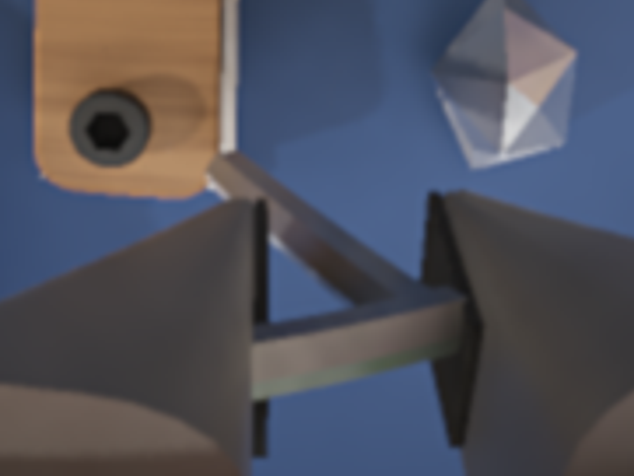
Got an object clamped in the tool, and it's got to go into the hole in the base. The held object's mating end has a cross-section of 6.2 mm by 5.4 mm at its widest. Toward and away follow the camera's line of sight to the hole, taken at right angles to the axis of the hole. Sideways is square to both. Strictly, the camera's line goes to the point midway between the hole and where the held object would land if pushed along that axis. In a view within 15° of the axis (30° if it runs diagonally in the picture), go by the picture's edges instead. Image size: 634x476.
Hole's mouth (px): (107, 131)
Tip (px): (226, 169)
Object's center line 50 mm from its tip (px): (420, 325)
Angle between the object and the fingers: 24.8°
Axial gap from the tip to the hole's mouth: 2.5 mm
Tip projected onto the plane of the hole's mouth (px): (226, 164)
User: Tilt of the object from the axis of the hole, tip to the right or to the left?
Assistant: Left
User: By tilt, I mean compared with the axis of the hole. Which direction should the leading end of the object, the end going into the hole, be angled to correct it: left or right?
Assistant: right
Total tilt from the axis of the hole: 21.1°
